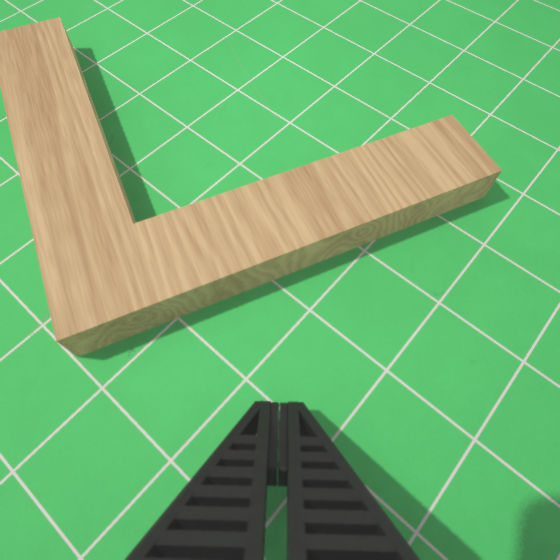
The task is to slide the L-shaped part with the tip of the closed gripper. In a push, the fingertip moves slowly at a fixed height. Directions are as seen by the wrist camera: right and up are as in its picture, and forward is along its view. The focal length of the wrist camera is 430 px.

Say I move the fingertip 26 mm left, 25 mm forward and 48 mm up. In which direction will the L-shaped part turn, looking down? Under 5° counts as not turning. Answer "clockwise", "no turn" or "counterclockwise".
no turn

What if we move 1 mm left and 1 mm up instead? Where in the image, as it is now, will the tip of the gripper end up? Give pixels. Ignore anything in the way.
(274, 405)

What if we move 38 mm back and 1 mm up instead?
(278, 465)

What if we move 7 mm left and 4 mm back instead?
(252, 414)
